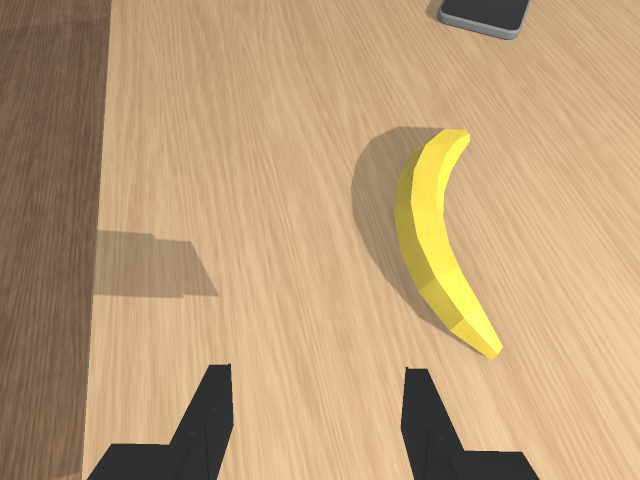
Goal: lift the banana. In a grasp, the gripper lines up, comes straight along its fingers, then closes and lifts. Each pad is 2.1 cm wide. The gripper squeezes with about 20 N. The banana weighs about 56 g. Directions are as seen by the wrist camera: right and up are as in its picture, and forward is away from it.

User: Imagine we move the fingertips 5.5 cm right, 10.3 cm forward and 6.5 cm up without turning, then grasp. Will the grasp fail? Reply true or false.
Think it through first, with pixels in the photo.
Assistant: Open fingertips: [372, 205] and [461, 207]
Their height above the table: 1.4 cm
Way in: clear.
The fingers overlap it by 2.5 cm from their tips.
Width at the pads: 2.7 cm
Once gripped, the pads press on it head-on.
Weight: about 56 g
Center of mass: [433, 216]
The pads can hold that.
Answer: false

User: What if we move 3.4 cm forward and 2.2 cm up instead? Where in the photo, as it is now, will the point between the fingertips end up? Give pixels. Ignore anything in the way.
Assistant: [318, 303]

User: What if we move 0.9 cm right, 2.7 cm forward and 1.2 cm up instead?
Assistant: [342, 332]

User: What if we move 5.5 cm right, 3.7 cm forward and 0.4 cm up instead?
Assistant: [460, 348]

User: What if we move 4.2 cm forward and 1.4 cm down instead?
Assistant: [318, 389]

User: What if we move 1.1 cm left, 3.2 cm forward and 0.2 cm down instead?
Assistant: [288, 366]
